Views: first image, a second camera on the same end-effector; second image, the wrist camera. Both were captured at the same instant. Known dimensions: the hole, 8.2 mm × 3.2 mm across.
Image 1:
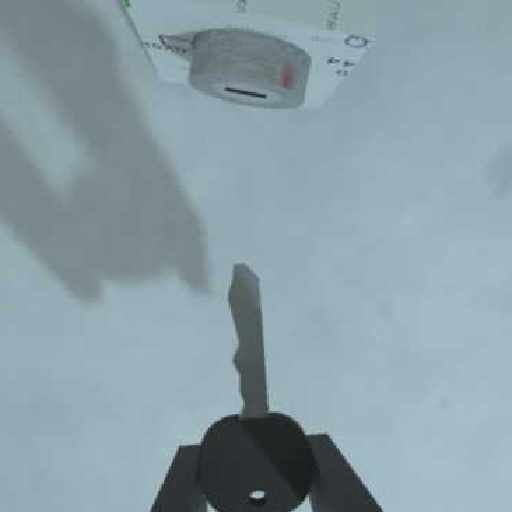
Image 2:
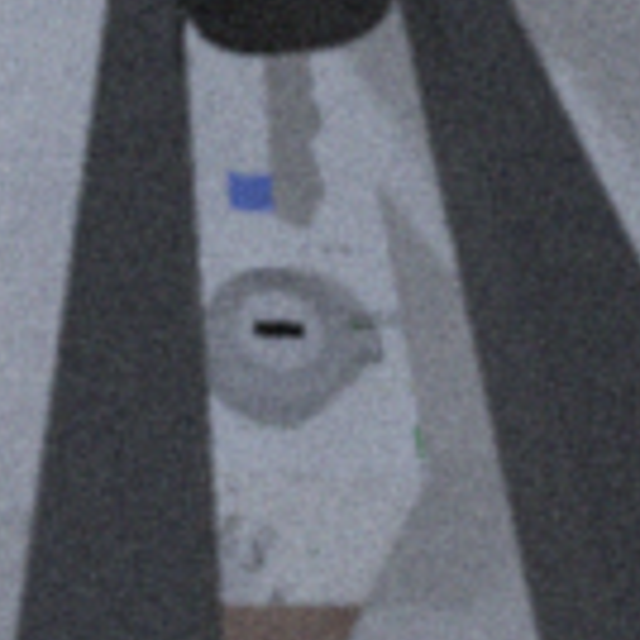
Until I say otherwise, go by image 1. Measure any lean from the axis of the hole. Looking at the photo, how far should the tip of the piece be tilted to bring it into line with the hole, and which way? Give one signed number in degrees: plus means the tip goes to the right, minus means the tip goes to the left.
14°
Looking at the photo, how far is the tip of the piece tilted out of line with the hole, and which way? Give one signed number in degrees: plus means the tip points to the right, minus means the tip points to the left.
-14°
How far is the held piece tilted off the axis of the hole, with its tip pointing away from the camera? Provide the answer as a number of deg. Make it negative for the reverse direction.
-1
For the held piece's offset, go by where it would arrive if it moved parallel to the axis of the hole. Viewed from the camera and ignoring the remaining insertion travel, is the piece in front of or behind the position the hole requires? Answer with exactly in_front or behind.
in_front
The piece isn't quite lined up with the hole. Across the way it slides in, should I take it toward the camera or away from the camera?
away
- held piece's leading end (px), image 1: [239, 264]
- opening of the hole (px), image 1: [246, 92]
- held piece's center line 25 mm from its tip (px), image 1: [248, 381]
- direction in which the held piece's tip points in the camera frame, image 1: [-0.08, -0.96, -0.26]
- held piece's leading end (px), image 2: [303, 221]
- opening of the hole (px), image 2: [279, 329]
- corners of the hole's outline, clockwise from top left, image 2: [251, 319], [304, 321], [306, 340], [253, 337]
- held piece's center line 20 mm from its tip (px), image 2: [297, 119]
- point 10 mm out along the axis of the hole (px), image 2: [292, 290]
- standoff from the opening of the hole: 32.6 mm
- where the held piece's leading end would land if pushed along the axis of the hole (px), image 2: [256, 360]
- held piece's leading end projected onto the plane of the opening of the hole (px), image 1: [268, 89]
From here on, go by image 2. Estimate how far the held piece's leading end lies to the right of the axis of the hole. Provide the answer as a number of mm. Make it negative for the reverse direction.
-1.7
